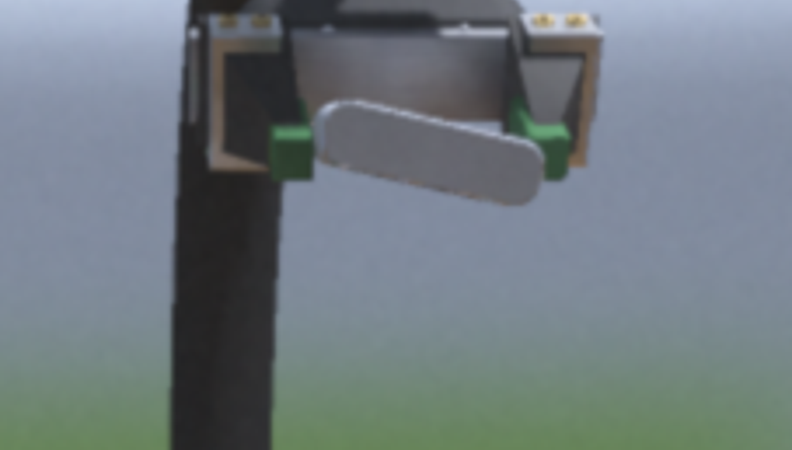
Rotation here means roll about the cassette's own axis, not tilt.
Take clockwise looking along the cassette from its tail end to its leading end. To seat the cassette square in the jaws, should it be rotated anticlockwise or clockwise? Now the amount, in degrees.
13° clockwise
